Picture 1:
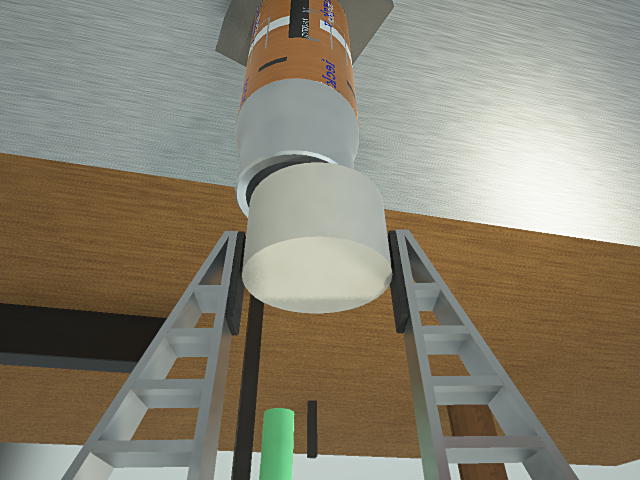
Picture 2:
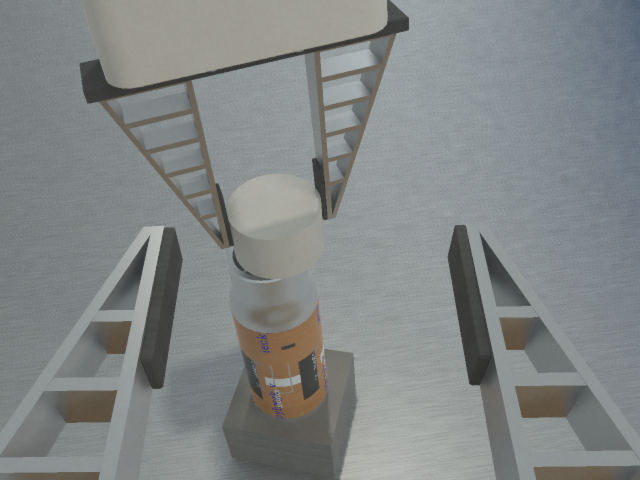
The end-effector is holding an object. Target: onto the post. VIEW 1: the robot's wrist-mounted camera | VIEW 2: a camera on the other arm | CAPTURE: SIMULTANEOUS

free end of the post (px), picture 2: x=265, y=251
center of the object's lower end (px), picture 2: x=279, y=245
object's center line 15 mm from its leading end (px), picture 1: x=316, y=246

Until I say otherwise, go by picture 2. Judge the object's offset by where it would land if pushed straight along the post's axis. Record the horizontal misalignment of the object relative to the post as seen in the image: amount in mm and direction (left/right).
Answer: 7 mm right

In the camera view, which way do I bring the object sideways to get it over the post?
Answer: To the left
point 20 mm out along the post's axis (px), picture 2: x=260, y=222
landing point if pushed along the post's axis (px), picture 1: x=316, y=202
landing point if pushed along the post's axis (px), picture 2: x=280, y=250
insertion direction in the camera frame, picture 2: [0.07, 0.72, 0.69]
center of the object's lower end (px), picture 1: x=316, y=210
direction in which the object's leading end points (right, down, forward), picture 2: [0.05, 0.69, 0.73]
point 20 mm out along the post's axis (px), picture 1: x=294, y=245

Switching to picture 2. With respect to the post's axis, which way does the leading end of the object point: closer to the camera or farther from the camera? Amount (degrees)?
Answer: 3 deg farther
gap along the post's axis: 0.004 m
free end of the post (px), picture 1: x=295, y=199

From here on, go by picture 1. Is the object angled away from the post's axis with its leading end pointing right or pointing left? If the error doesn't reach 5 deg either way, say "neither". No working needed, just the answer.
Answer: neither
